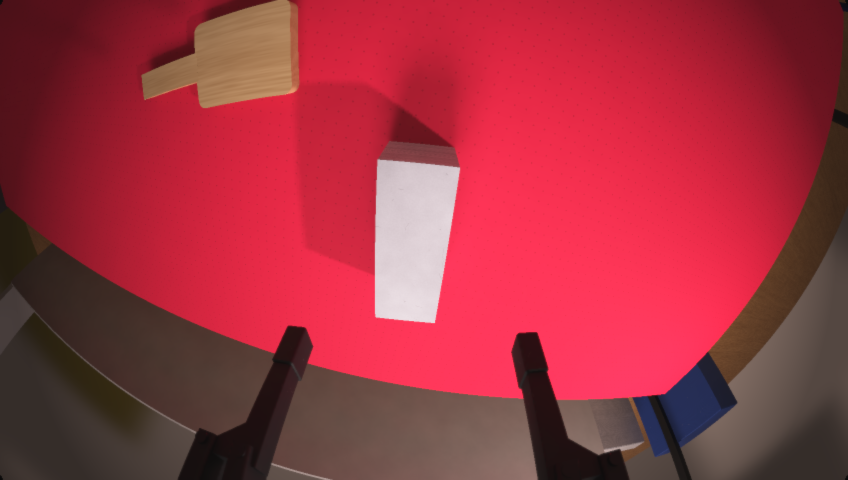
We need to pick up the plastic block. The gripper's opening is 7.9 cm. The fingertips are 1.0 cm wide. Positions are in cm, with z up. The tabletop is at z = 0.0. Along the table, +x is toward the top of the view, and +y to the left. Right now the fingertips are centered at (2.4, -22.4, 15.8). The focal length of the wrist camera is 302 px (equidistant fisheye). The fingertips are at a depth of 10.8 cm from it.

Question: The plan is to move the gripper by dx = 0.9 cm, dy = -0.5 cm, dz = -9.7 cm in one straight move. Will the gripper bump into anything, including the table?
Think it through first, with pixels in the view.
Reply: Path of the gripper's tip: (409, 343) to (428, 208)
Height above the table: 15.8 cm to 6.1 cm
Nothing is in the way.
Answer: No.

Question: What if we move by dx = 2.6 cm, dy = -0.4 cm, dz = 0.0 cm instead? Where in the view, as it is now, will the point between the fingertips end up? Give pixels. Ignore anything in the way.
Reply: (420, 293)

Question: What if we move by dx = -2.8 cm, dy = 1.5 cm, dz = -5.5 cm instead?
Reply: (390, 300)

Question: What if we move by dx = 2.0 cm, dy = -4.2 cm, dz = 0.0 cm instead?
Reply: (532, 305)

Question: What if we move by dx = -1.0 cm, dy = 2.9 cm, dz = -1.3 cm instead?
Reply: (346, 332)

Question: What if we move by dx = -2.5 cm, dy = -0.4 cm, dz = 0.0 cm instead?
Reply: (421, 379)

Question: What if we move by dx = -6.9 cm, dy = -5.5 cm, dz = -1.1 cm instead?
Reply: (510, 401)

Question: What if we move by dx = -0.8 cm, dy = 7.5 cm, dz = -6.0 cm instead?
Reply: (290, 262)

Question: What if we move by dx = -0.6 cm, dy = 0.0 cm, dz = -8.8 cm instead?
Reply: (419, 236)
